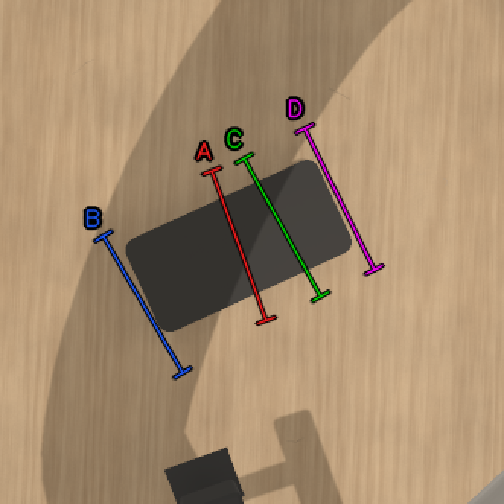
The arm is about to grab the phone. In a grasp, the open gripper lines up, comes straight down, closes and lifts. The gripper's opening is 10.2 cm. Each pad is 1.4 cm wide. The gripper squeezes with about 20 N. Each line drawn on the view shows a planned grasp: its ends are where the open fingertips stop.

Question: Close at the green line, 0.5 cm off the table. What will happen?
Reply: It's held firmly, and lifts cleanly.
